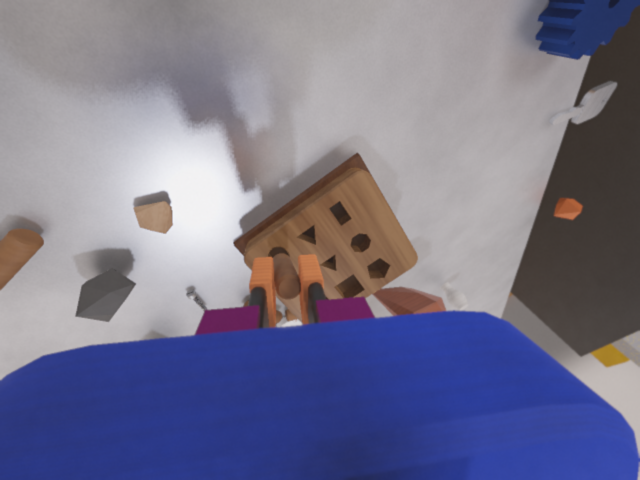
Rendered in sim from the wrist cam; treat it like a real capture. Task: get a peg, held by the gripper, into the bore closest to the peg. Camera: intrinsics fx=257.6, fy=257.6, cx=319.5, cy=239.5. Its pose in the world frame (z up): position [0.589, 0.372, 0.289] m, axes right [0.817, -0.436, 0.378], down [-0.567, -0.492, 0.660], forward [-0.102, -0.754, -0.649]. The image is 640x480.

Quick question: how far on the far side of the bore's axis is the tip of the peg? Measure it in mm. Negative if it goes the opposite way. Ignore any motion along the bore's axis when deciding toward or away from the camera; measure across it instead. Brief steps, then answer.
Tip at (281, 262), bore at (278, 257)
Gap along the axis ≈ 4.6 mm
Pushed straight in, it lands at (281, 258)
Its miss has a component of 1.5 px away from the camera
Scale that way ≈ 1.63 px/mm
Offset = 1.5 / 1.63 = 0.9 mm
Final answer: +0.9
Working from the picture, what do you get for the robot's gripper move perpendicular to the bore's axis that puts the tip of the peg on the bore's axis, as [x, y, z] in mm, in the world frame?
[-0.6, 1.5, -0.7]
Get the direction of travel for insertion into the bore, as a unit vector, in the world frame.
[0.00, -0.44, -0.90]
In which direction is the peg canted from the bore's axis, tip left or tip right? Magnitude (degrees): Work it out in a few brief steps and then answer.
Tip at (281, 262)
30 mm back along its center line: (287, 281)
If it were straight, that would be at (281, 293)
The difference has a component of 5.7 px right
At about 2.35 px/mm, that's 5.7 / 2.35 = 2.4 mm
Its rear end leans asin(2.4 / 30) = 5° that way, so its tip points left
Final answer: left, 5 deg
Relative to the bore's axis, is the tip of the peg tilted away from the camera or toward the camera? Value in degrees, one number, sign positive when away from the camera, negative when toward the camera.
+11
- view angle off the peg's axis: 17 deg
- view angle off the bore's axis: 26 deg
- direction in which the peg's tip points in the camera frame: [-0.23, -0.19, 0.95]
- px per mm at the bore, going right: 1.8
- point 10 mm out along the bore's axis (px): (278, 265)
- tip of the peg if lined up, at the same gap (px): (278, 260)
